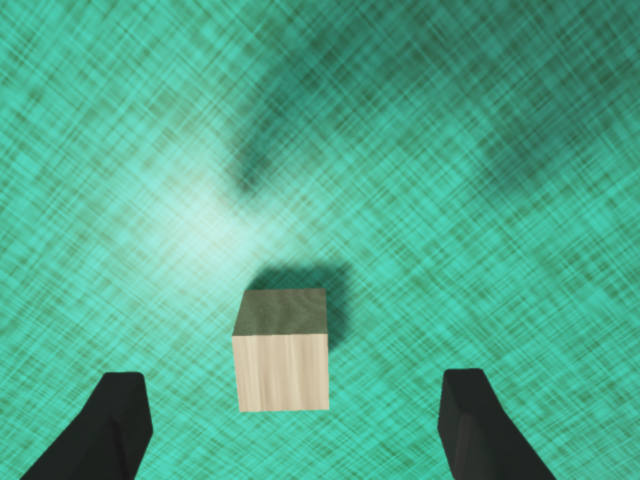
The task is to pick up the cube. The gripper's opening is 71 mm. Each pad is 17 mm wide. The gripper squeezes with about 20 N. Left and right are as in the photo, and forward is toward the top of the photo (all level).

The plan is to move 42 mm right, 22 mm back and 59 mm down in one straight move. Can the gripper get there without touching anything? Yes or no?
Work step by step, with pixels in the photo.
Path of the gripper's tip: (295, 401) to (413, 339)
Height above the table: 81 mm to 22 mm
After 62 mm, a finger hits the cube at (270, 334).
Answer: No
